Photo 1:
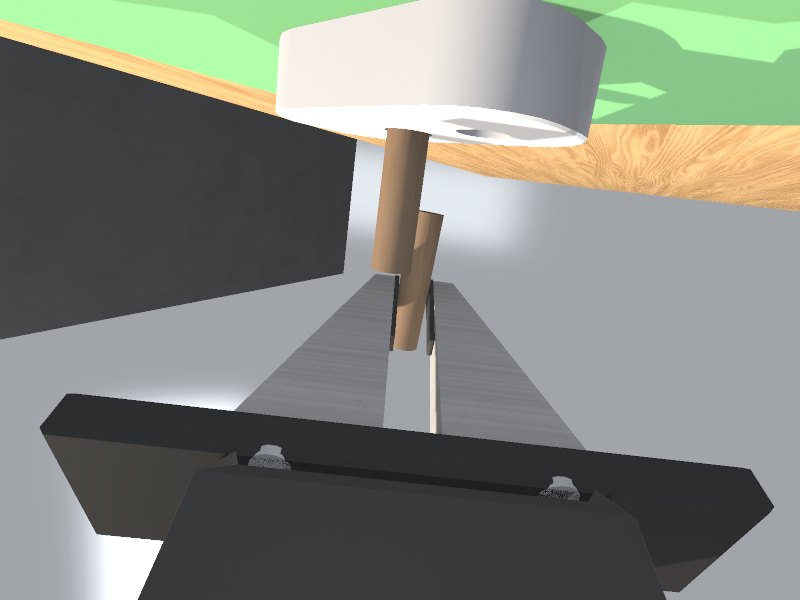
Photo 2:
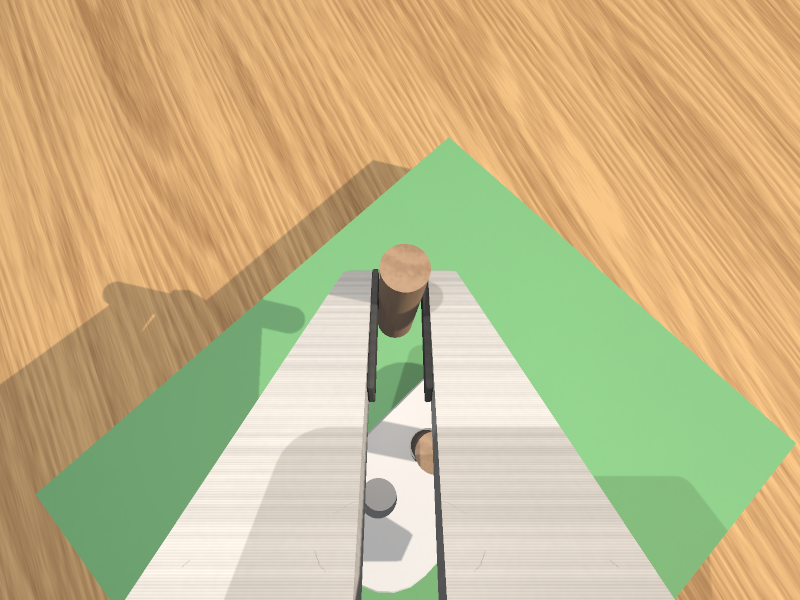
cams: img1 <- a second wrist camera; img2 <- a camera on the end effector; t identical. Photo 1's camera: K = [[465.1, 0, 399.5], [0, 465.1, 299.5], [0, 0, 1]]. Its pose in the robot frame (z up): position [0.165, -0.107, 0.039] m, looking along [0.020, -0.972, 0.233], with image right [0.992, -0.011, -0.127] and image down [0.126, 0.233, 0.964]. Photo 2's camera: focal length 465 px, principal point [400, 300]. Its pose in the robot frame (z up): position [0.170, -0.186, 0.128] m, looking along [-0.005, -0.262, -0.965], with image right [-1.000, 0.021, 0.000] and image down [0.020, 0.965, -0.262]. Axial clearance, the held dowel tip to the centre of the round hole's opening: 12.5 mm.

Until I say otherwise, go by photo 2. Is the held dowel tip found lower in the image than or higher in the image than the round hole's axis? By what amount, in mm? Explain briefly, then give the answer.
Leading end at [395, 320], round hole at [378, 498]
Gap along the axis ≈ 12.5 mm
Pushed straight in, it lands at [395, 333]
Its miss has a component of 164.1 px toward the top of the picture
Scale that way ≈ 5.03 px/mm
Offset = 164.1 / 5.03 = 32.6 mm
Answer: 32.6 mm higher
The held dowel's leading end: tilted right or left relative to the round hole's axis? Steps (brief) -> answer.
Leading end at [395, 320]
20 mm back along its center line: [401, 289]
If it were straight, that would be at [393, 290]
The difference has a component of 7.5 px right
At about 6.84 px/mm, that's 7.5 / 6.84 = 1.1 mm
Its back end leans asin(1.1 / 20) = 3° that way, so its leading end points left
Answer: Left
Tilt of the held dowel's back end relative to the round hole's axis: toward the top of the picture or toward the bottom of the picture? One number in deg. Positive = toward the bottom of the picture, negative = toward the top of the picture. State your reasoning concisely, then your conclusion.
Leading end at [395, 320]
20 mm back along its center line: [401, 289]
If it were straight, that would be at [393, 290]
The difference has a component of 0.9 px toward the top of the picture
At about 6.56 px/mm, that's 0.9 / 6.56 = 0.1 mm
Its back end leans asin(0.1 / 20) = 0° that way
Answer: 0
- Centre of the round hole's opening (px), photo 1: [483, 134]
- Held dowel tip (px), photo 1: [428, 212]
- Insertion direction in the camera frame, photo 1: [0.13, -0.96, -0.23]
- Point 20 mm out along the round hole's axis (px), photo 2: [372, 517]
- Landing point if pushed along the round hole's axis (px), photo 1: [437, 149]
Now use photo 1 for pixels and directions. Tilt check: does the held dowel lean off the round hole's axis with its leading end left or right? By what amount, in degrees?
3 degrees right
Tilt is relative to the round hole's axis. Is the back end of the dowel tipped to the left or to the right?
left
